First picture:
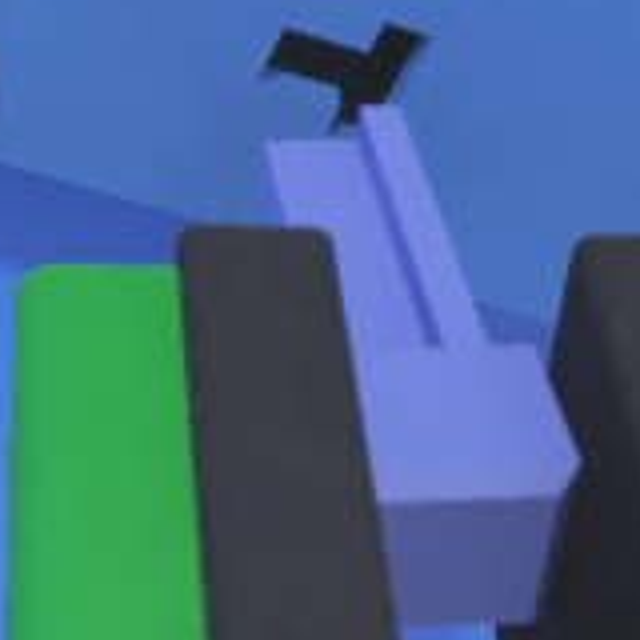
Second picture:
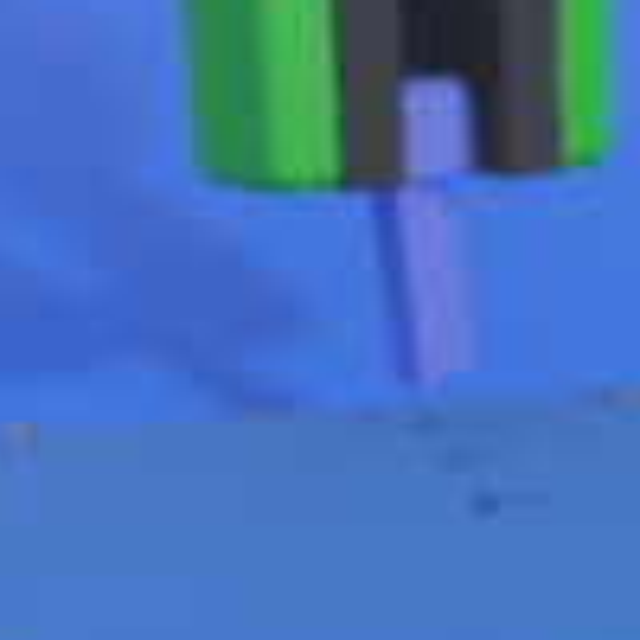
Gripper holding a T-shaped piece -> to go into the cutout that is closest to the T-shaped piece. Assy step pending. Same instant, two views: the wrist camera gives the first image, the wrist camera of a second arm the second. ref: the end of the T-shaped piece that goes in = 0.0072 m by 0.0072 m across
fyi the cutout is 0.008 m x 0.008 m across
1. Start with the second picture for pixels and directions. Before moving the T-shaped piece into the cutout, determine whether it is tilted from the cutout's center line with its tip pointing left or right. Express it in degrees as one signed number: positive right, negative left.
5
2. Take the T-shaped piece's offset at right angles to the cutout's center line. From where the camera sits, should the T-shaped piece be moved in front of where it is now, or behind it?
in front
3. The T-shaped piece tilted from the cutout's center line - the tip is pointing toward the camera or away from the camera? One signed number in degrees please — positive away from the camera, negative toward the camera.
2
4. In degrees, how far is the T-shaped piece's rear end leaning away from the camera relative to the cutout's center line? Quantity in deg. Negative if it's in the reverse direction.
-2
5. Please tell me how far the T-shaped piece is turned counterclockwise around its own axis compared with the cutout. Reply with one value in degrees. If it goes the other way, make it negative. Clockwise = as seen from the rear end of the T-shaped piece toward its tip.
18
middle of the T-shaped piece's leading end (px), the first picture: [326, 159]
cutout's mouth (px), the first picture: [336, 73]
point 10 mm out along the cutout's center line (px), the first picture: [356, 179]
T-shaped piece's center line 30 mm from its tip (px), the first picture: [453, 556]
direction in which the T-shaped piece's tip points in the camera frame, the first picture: [-0.06, -0.60, 0.80]
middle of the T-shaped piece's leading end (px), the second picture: [439, 378]
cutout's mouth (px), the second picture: [446, 423]
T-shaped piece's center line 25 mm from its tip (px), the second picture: [407, 139]
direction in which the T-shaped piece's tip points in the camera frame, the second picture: [0.13, 0.90, 0.41]
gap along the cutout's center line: 4.4 mm
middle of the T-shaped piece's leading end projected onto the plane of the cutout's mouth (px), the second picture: [440, 418]
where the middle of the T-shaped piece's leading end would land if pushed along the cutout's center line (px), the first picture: [318, 114]
